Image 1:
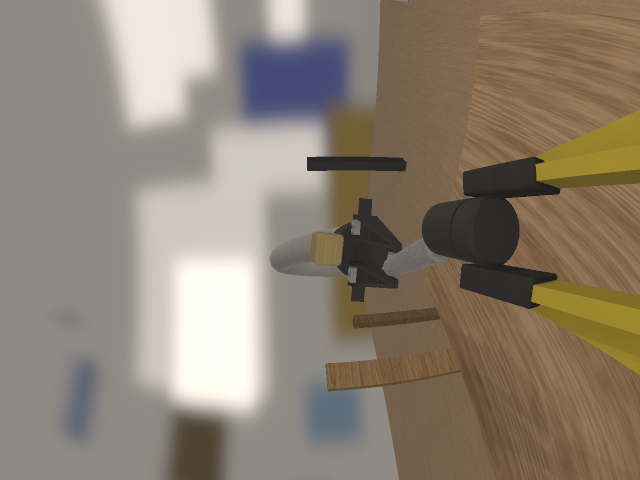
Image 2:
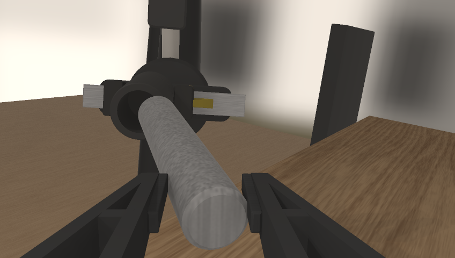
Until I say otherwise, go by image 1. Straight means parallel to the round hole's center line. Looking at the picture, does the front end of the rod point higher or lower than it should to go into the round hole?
higher

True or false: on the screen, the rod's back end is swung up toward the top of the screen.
False

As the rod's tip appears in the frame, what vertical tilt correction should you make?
Tip tilted down

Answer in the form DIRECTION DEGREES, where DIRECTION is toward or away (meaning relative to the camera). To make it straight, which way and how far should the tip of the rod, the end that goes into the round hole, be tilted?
away 3

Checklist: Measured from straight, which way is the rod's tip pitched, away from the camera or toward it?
The tip is pitched 3° toward the camera.

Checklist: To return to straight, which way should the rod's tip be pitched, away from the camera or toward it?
The tip should be pitched 3° away from the camera.

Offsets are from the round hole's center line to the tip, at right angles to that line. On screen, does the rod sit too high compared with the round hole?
No

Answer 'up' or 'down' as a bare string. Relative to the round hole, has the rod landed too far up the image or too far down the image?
down

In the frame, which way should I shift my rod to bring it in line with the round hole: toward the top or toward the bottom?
top
